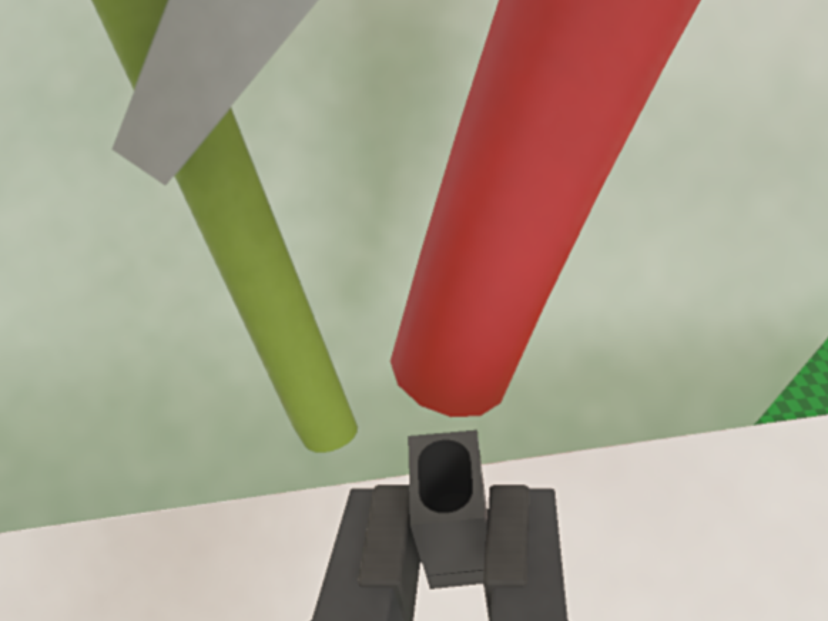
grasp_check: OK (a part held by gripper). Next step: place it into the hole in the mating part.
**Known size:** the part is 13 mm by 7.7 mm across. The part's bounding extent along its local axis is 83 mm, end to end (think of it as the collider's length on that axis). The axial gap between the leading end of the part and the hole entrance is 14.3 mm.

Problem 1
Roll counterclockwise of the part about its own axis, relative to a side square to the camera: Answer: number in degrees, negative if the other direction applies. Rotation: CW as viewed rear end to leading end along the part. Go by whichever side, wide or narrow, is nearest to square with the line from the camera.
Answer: 6.1
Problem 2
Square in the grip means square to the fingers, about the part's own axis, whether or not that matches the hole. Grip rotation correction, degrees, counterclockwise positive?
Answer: -28.4°
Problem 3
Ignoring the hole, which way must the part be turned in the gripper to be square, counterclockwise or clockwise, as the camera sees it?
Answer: It must be turned clockwise in the gripper.
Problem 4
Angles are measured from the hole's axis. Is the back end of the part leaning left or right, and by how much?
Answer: Left, 3.0°
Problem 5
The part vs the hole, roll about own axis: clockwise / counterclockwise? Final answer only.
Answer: counterclockwise
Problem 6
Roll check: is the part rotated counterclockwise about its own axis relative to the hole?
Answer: yes
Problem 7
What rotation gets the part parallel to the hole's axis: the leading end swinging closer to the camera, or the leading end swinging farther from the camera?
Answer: farther
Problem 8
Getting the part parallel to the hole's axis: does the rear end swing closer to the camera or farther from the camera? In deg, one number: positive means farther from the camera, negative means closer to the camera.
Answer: -15.6
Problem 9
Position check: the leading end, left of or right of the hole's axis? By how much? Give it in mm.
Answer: left, 14.7 mm
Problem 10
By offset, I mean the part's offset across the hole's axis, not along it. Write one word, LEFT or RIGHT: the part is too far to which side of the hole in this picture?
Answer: LEFT
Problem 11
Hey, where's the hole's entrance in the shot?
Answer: (445, 475)
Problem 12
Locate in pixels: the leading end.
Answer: (324, 424)
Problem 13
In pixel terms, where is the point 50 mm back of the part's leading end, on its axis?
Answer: (153, 31)
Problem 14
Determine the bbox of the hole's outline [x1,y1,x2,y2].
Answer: [417, 439, 473, 513]
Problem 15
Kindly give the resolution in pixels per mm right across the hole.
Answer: 6.5
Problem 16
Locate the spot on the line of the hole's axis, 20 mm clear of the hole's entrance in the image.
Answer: (429, 396)
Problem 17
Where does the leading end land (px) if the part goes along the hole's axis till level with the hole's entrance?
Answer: (345, 478)
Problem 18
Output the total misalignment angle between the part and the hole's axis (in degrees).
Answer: 15.9°
